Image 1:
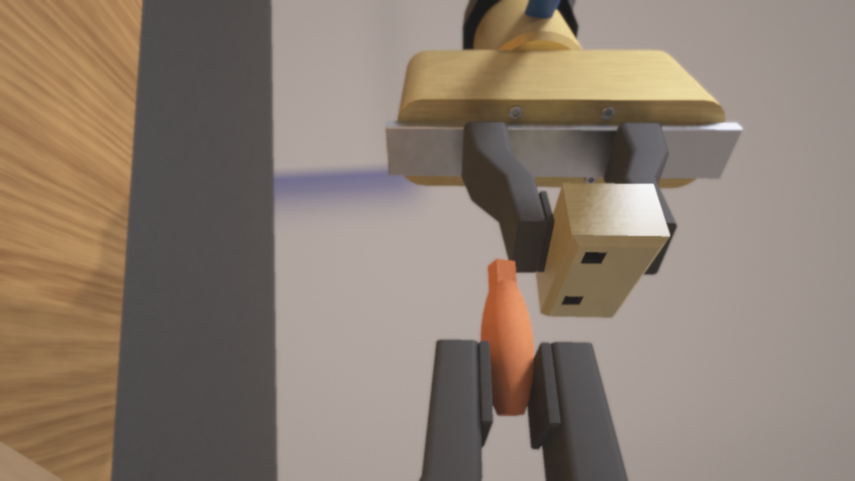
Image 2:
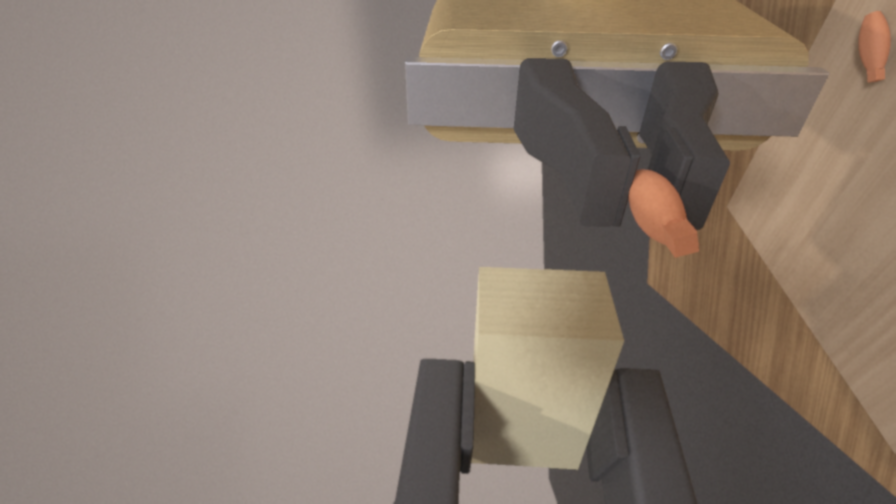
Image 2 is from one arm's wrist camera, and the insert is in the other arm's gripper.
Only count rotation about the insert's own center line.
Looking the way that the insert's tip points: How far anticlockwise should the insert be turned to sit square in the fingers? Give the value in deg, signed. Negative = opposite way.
20
